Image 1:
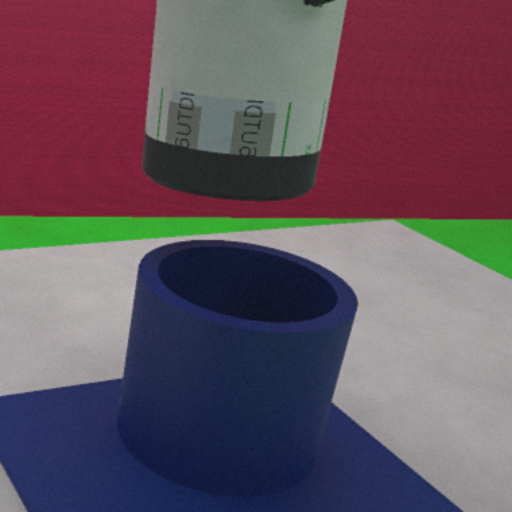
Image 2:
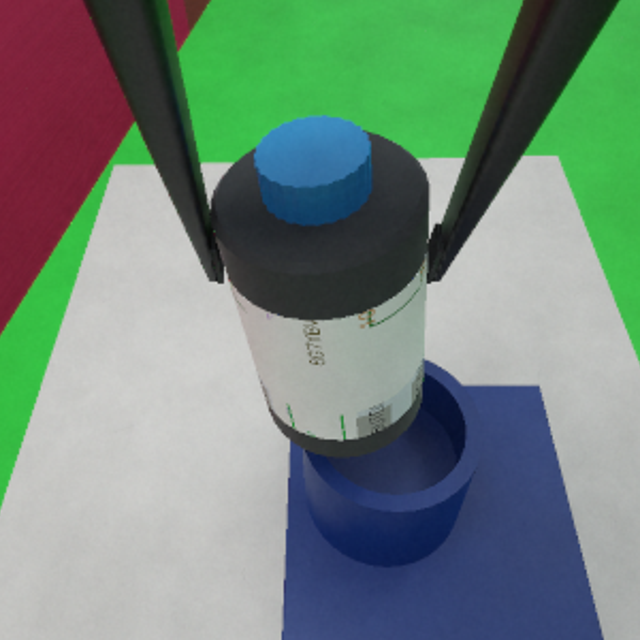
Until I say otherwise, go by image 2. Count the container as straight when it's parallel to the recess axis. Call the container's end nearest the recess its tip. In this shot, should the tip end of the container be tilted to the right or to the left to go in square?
It should be tilted to the left.
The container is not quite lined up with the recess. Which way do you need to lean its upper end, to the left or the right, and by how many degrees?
To the right, 5°
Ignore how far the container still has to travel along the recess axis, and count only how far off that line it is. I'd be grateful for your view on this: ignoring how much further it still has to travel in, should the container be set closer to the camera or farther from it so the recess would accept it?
farther
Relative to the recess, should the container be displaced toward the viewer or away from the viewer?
Away from the viewer
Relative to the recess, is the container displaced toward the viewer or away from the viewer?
Toward the viewer
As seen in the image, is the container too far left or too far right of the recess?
Too far left
